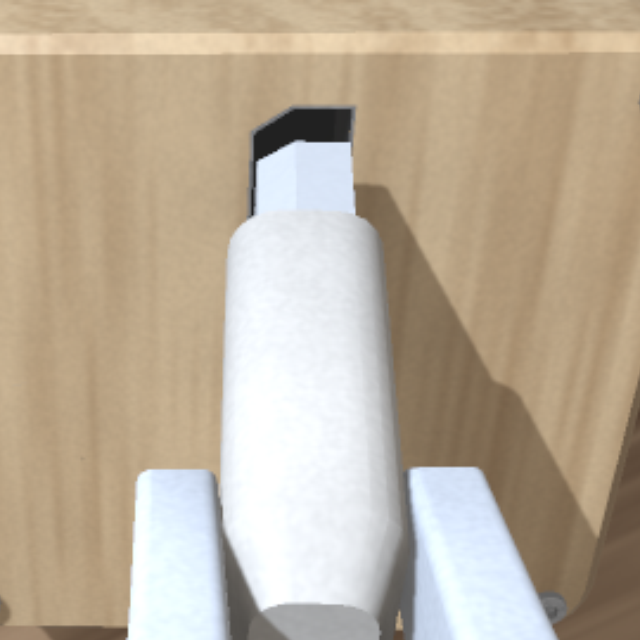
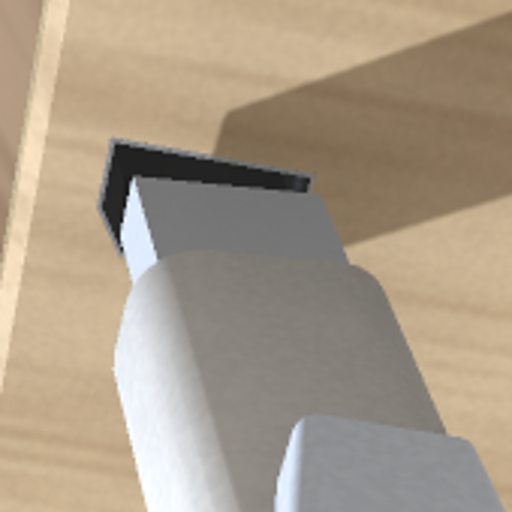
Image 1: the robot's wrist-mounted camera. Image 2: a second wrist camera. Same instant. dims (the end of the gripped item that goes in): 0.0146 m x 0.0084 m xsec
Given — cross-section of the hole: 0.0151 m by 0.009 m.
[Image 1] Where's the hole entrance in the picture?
(298, 185)

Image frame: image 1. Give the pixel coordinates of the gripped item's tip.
(298, 207)

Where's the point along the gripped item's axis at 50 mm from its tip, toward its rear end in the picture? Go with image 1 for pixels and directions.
(309, 616)

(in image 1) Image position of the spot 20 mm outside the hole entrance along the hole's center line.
(312, 288)

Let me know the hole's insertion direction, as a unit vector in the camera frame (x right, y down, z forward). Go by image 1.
[0.03, -0.64, 0.76]

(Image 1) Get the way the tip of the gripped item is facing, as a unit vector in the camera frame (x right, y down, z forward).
[0.06, -0.76, 0.65]

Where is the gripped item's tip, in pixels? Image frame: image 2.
(214, 232)

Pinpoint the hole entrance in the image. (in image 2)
(200, 213)

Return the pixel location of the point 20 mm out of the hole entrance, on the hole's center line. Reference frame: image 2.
(208, 352)

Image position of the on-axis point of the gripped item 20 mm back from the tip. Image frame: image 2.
(267, 390)

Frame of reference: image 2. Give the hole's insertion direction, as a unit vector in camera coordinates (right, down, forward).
[0.01, -0.66, 0.75]

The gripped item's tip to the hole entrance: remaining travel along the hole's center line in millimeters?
2.5 mm

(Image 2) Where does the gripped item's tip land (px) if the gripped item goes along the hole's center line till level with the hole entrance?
(213, 216)

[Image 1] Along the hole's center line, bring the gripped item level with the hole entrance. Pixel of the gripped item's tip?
(297, 195)

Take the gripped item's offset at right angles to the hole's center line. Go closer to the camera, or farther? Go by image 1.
Closer.

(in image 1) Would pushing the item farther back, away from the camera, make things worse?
Yes

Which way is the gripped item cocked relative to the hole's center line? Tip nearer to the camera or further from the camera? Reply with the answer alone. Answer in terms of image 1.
Nearer

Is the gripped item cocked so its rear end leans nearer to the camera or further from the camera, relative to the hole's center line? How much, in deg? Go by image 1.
Further, 9°

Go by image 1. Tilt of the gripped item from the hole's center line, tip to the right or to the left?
Right

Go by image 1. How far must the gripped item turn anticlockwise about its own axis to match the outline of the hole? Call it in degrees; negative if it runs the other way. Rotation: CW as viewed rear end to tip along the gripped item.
0

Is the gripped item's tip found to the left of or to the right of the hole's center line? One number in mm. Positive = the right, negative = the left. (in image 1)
-0.3
